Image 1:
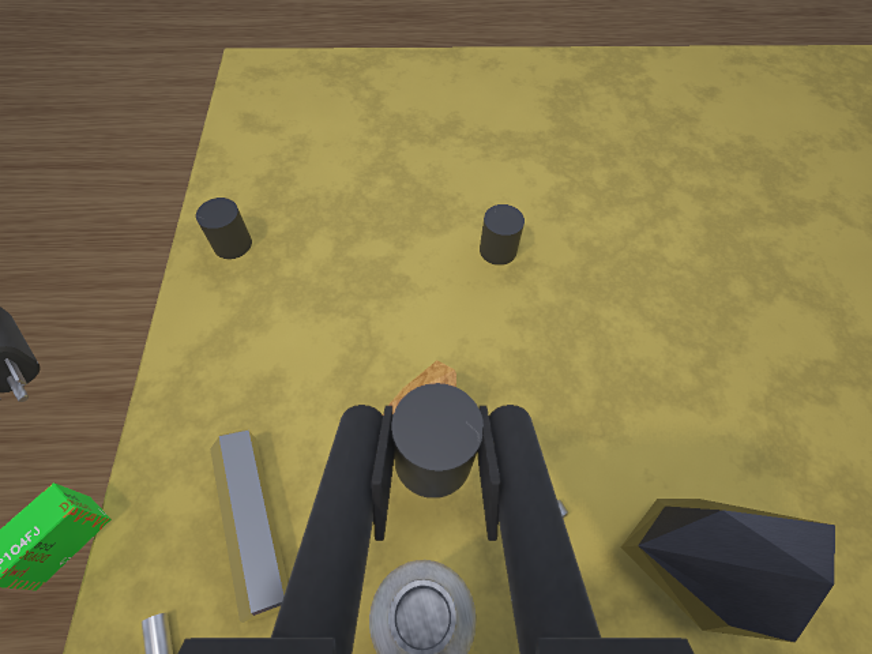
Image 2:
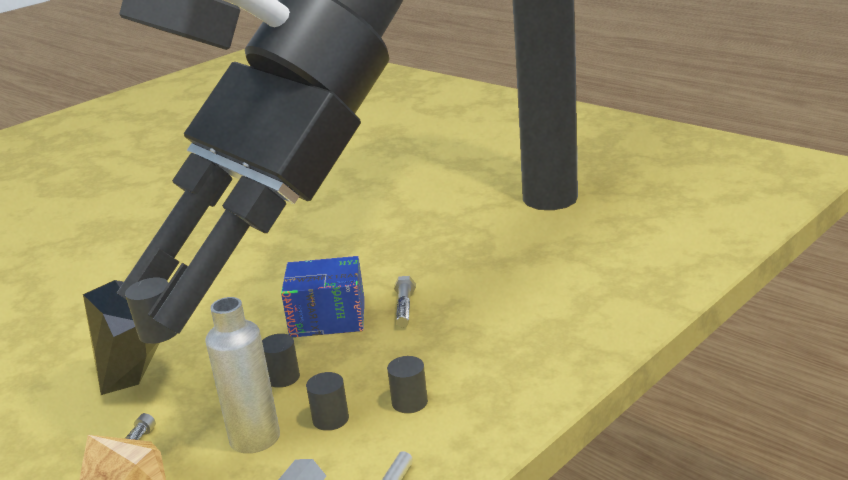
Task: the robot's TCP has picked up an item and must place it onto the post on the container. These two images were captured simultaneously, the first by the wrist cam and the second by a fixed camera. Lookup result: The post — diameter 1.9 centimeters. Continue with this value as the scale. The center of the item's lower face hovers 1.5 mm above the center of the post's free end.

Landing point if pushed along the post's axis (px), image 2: [160, 334]
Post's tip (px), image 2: [225, 304]
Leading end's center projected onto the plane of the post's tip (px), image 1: [433, 460]
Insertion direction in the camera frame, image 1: [-0.02, 0.50, 0.87]
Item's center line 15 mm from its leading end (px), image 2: [153, 310]
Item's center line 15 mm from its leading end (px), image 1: [435, 442]
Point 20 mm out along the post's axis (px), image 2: [219, 276]
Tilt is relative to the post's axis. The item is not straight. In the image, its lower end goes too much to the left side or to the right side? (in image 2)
right
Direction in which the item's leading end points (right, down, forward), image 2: [0.13, 0.88, 0.47]
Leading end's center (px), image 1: [433, 458]
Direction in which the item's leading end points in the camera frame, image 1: [-0.05, 0.52, 0.85]
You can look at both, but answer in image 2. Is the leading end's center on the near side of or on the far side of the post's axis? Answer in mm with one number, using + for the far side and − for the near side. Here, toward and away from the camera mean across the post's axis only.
-15.9
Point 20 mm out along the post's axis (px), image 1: [422, 615]
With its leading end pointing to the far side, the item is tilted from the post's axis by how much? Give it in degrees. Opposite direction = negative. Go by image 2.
-1
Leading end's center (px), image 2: [160, 332]
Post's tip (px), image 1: [422, 616]
